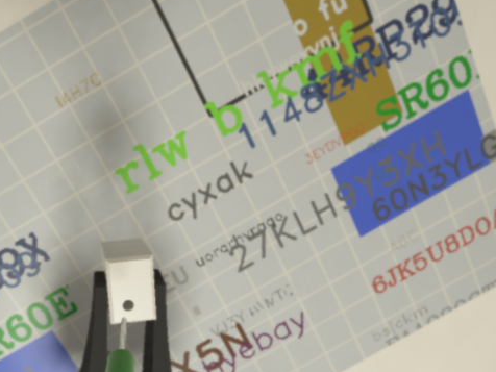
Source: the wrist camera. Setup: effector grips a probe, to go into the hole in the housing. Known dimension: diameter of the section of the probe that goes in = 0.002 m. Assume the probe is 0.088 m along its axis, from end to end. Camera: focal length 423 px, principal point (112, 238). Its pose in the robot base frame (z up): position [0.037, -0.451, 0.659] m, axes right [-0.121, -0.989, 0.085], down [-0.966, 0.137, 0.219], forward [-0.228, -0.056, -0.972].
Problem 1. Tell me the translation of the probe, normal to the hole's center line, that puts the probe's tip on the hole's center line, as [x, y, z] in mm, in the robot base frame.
[-2.4, -3.1, 0.0]
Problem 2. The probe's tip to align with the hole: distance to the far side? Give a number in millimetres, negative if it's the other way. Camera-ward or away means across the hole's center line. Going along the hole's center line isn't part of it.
2.9
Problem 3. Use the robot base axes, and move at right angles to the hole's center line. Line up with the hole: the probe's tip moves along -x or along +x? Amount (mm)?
2.4 mm -x
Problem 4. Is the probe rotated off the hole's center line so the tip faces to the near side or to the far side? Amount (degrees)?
3° to the far side
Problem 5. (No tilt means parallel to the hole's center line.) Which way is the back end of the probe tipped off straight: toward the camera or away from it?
The back end is tipped toward the camera.
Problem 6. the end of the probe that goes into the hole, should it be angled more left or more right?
left
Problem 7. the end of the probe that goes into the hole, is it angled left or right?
right
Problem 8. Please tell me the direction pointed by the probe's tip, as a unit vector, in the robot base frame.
[-0.03, -0.14, -0.99]
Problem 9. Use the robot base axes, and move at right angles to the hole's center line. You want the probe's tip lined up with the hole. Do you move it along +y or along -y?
-y
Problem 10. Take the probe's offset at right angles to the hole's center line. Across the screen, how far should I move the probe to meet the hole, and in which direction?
2.7 mm to the right
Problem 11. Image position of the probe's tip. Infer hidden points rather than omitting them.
(124, 316)
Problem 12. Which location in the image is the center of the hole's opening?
(128, 305)
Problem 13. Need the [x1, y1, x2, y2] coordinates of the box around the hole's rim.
[122, 300, 134, 310]
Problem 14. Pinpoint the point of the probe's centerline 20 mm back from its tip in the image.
(122, 340)
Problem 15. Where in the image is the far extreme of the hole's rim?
(129, 310)
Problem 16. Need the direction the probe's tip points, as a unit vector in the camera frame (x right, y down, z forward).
[0.06, -0.20, 0.98]
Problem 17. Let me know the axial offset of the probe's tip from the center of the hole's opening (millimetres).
15.6
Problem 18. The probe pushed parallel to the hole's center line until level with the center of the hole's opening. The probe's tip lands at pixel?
(119, 300)
